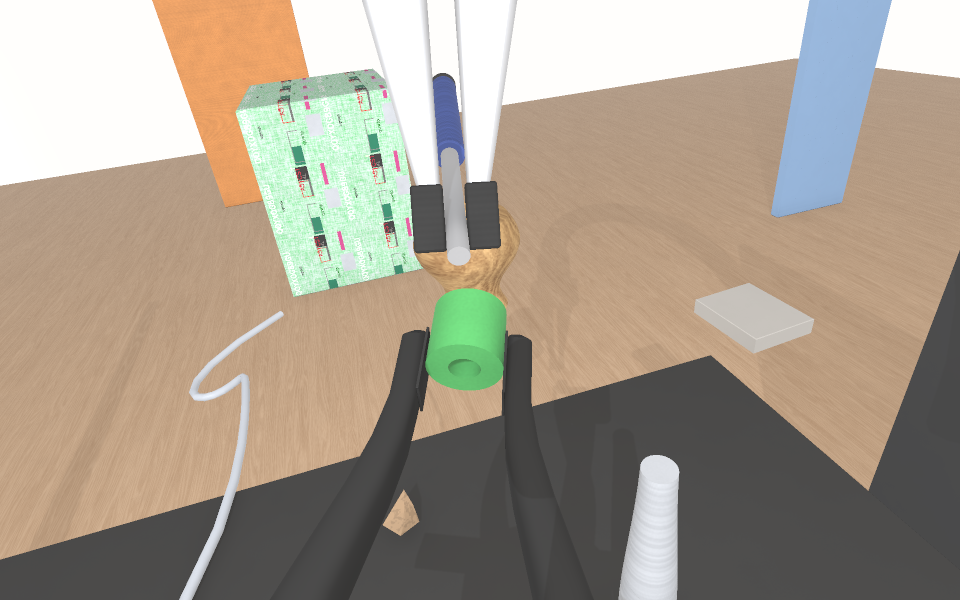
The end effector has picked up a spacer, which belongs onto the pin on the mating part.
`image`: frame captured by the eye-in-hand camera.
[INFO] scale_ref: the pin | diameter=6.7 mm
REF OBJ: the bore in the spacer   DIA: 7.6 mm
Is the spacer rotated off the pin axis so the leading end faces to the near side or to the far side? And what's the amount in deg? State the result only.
7 deg to the near side
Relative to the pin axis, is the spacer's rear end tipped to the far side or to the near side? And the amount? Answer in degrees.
7 deg to the far side
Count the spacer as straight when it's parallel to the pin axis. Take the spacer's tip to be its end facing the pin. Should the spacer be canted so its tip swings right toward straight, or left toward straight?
Left
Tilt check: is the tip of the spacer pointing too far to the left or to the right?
right
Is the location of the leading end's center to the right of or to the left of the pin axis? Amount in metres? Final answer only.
0.0017 m right
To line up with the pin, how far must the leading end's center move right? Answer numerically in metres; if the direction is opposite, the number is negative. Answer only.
-0.0017
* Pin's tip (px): (458, 256)
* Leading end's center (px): (470, 312)
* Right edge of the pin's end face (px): (470, 255)
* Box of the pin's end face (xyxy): [447, 246, 470, 265]
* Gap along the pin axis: 0.0246 m
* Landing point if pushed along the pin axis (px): (464, 255)
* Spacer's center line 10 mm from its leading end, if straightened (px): (473, 340)
